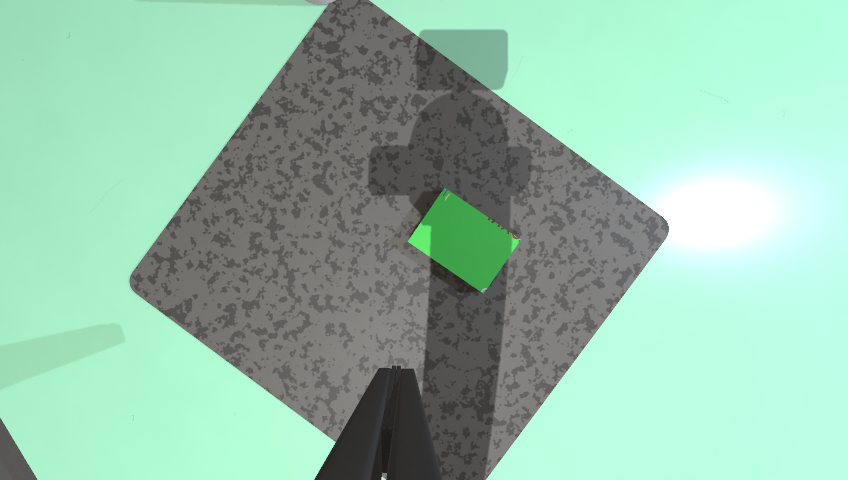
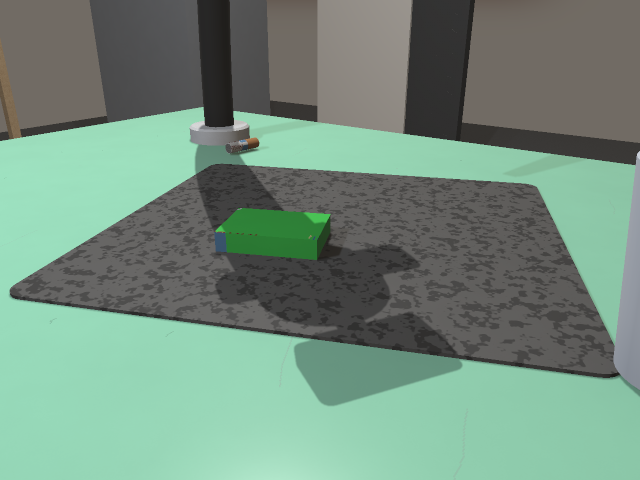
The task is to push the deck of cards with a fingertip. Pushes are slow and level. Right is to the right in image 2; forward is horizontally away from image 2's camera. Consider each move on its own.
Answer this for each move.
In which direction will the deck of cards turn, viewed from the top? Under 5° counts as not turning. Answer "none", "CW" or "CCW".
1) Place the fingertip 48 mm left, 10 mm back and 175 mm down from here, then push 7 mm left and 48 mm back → CCW
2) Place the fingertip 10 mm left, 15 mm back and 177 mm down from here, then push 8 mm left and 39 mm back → none
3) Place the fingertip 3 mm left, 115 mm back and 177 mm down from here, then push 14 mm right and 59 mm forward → CCW
